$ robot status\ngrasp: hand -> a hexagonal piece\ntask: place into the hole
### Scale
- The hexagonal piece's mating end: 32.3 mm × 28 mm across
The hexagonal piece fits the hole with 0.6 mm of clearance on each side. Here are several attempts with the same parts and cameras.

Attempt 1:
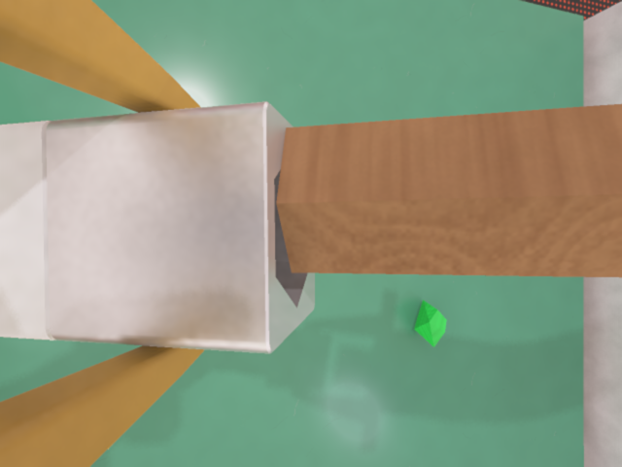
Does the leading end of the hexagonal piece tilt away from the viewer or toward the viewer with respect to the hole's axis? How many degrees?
0°
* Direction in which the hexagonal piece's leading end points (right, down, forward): [-0.98, 0.01, 0.22]

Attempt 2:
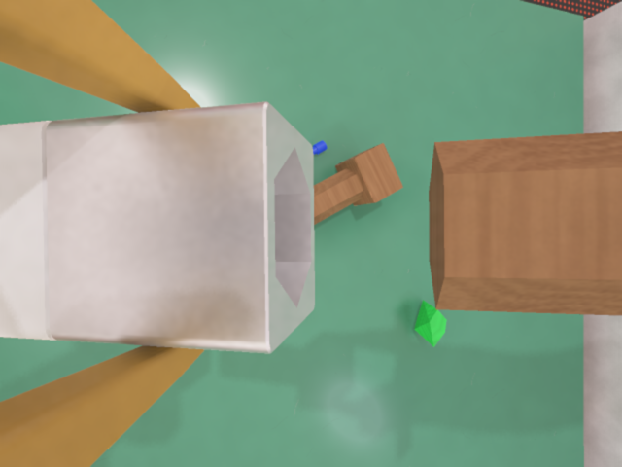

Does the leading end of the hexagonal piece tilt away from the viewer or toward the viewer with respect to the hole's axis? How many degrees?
0°
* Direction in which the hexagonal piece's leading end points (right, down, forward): [-0.98, 0.01, 0.22]

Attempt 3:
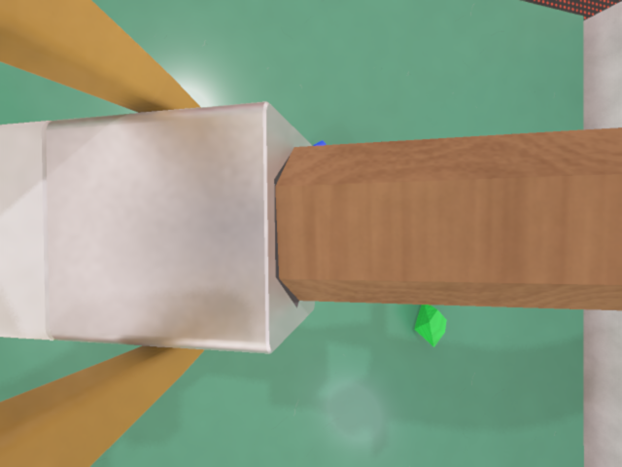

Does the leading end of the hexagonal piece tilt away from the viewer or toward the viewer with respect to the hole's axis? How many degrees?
0°
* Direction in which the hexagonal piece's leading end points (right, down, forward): [-0.98, 0.01, 0.22]

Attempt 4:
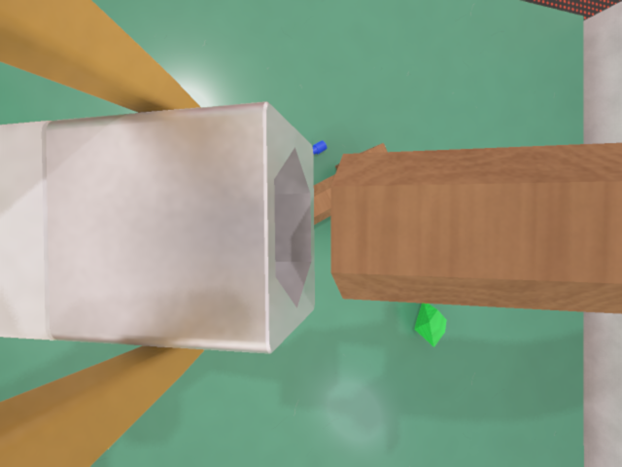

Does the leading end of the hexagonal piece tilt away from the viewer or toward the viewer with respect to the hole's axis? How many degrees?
2° away
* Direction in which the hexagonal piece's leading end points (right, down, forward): [-0.97, -0.01, 0.25]
